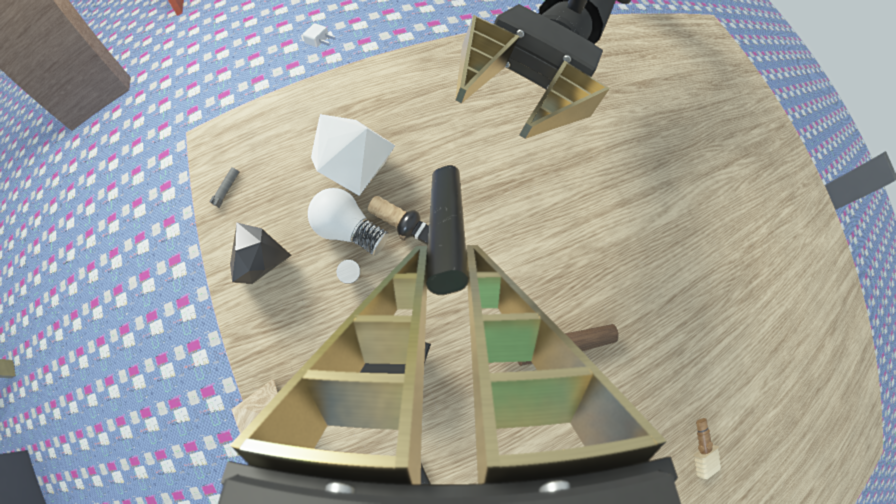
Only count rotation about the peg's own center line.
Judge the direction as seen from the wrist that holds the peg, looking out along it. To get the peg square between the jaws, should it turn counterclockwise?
No

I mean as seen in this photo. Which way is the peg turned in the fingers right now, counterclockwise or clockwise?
Counterclockwise
